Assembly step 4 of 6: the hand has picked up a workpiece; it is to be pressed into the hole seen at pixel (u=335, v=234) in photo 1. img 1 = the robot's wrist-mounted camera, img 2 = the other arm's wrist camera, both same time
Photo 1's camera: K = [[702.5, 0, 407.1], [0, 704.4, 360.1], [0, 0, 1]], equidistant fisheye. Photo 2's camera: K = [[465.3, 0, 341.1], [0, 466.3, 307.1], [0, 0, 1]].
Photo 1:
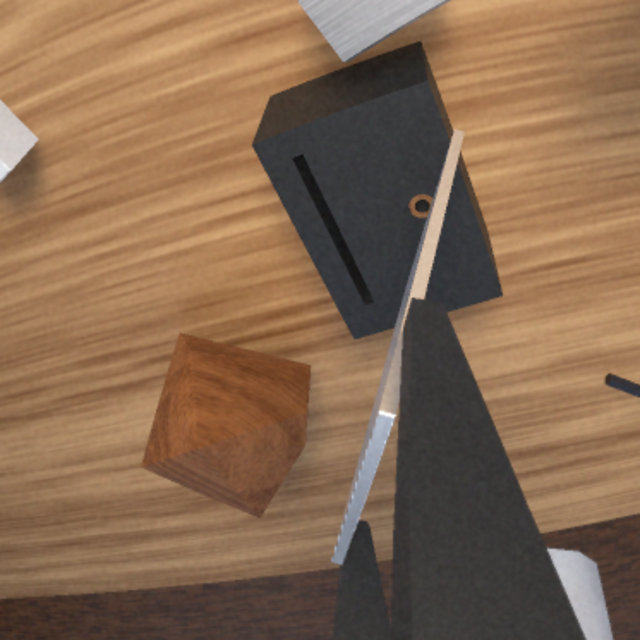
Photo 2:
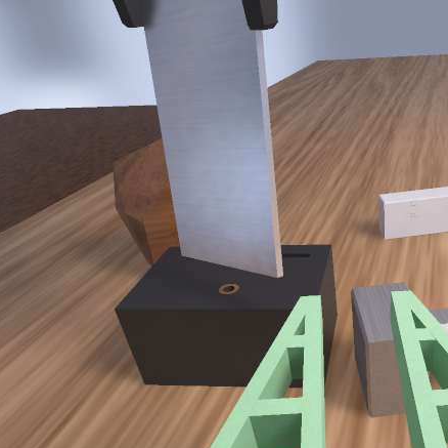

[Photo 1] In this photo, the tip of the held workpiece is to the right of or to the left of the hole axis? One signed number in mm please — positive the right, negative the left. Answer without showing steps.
26.8
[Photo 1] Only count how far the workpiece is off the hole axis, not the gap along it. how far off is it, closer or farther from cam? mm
closer, 13.2 mm
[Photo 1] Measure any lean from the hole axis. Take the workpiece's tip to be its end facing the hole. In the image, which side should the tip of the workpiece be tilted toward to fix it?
Left
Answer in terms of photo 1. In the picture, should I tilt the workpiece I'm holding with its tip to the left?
Yes
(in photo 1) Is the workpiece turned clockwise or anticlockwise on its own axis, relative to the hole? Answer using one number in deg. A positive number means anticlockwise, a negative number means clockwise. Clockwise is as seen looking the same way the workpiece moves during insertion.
-33
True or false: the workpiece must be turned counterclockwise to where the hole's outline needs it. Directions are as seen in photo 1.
True
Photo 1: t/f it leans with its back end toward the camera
false
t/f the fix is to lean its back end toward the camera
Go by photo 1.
true
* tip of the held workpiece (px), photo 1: (433, 215)
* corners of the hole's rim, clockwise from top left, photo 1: (291, 158), (302, 154), (374, 302), (364, 305)
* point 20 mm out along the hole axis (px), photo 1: (332, 274)
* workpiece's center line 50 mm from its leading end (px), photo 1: (397, 347)
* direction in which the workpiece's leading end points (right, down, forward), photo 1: [0.18, -0.71, 0.68]
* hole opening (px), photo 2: (247, 256)
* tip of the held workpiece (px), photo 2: (228, 265)
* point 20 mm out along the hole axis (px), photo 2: (238, 211)
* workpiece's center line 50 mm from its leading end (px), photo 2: (208, 112)
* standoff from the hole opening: 11.9 mm
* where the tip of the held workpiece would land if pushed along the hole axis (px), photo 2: (234, 293)
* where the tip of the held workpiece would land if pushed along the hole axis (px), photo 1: (430, 193)
